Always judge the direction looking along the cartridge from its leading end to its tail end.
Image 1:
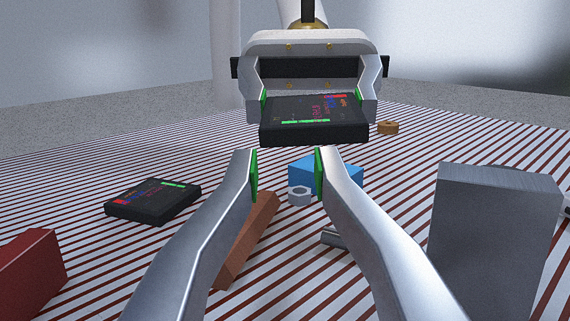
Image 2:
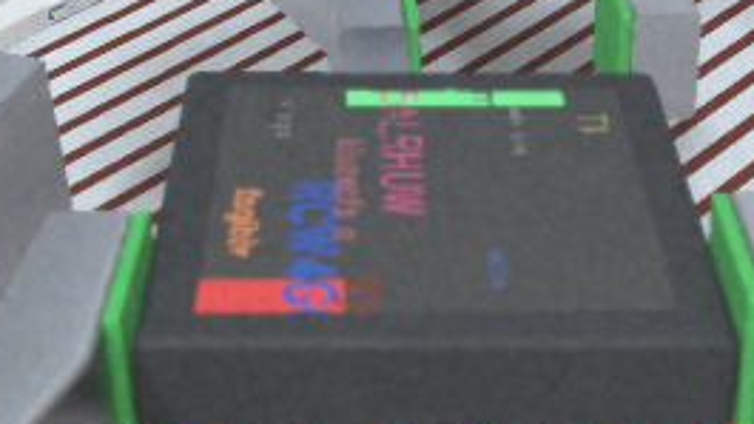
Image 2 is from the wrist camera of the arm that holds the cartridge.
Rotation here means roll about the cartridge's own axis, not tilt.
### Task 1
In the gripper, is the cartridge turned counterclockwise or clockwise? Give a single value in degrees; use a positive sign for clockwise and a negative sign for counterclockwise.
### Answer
-3

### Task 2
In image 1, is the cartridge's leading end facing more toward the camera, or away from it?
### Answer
toward

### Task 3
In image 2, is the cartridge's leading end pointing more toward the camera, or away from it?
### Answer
away
